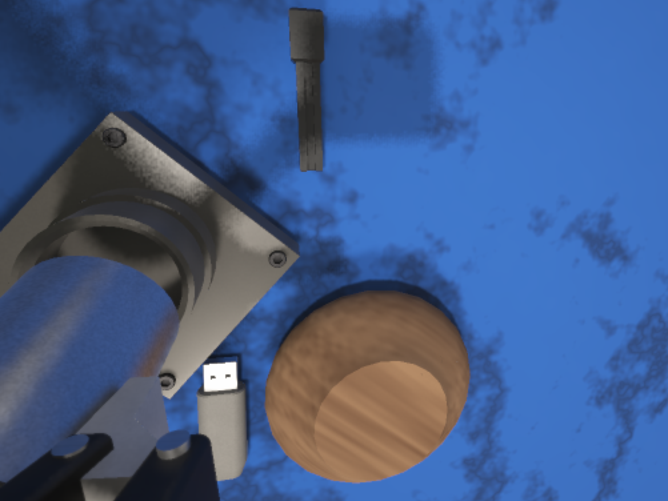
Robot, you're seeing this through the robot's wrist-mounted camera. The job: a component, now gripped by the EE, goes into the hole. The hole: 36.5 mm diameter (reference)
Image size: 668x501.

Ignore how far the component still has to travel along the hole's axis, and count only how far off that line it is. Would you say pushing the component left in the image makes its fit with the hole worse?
No
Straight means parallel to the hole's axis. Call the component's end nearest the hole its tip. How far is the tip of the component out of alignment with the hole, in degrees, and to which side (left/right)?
10 degrees, right
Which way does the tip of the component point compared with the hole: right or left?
Right
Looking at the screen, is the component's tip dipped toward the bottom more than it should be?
No
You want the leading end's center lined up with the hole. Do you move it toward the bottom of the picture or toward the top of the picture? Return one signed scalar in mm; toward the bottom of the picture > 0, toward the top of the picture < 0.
-0.5
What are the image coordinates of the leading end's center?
(100, 315)
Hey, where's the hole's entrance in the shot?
(106, 292)
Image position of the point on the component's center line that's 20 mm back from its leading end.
(54, 381)
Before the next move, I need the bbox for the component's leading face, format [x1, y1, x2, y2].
[14, 256, 179, 365]
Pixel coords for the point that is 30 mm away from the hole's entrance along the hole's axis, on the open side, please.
(56, 345)
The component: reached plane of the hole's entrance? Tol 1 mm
No
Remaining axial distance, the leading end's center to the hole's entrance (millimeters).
14.3 mm
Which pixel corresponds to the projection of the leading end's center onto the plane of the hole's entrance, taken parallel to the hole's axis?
(119, 293)
